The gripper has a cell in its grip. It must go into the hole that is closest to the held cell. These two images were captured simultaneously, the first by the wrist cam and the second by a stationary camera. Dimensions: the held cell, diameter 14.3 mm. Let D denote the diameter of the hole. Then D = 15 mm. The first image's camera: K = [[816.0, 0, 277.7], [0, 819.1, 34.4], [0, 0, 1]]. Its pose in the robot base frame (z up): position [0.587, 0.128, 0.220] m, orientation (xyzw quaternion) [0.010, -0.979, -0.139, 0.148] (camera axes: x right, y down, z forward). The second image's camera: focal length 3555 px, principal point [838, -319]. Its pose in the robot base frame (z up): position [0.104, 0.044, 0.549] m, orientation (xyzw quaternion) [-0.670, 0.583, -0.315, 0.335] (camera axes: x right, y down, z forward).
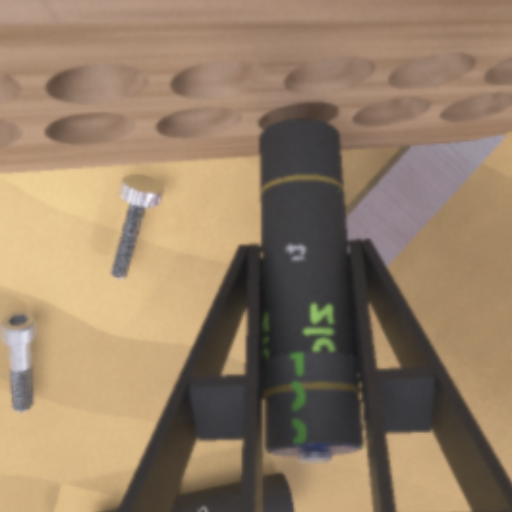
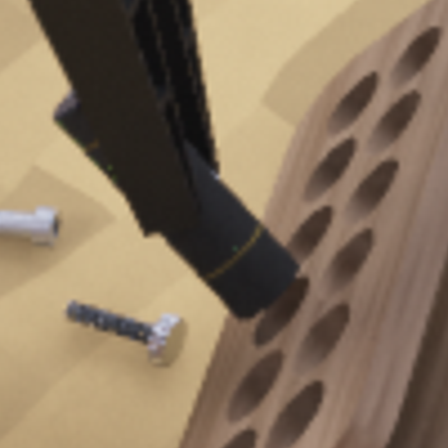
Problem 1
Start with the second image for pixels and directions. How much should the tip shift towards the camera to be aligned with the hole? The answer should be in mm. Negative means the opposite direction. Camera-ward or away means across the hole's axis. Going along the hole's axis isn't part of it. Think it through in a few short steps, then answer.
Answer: The second image: tip at [269, 293], hole at [280, 311]
The first image: tip at [299, 135], hole at [298, 117]
Let g be the gap along the axis, d the offset away from the second image's camera, and s the offset downward in the second image
s ≈ -1.4 mm
In the second image it looks 3.5 mm out along the axis: 0.95 g + 0.33 d = 3.5
In the first image it looks -0.4 mm across the axis (right is positive): -0.91 d + 0.42 s = -0.4
Solving: g = 3.8 mm, d = -0.2 mm
Answer: -0.2
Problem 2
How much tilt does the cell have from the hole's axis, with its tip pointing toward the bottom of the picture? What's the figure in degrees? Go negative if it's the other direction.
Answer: +10
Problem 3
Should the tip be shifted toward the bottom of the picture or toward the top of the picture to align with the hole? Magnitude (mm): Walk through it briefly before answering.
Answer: Tip at [269, 293], hole at [280, 311]
Gap along the axis ≈ 3.8 mm
Pushed straight in, it lands at [285, 305]
Its miss has a component of 8.0 px toward the top of the picture
Scale that way ≈ 5.79 px/mm
Offset = 8.0 / 5.79 = 1.4 mm
Answer: 1.4 mm down
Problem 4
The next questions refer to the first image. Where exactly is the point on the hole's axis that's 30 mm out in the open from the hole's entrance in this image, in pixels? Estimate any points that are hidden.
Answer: [328, 288]
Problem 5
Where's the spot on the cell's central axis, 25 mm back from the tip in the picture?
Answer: [306, 277]
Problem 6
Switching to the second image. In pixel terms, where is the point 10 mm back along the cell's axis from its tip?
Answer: [232, 253]
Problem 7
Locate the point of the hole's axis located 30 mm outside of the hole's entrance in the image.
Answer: [150, 214]
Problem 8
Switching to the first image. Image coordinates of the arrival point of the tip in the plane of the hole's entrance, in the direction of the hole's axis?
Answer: [295, 115]
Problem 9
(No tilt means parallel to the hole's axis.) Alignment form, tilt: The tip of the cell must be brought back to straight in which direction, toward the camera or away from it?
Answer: The tip must be brought back 8° toward the camera.
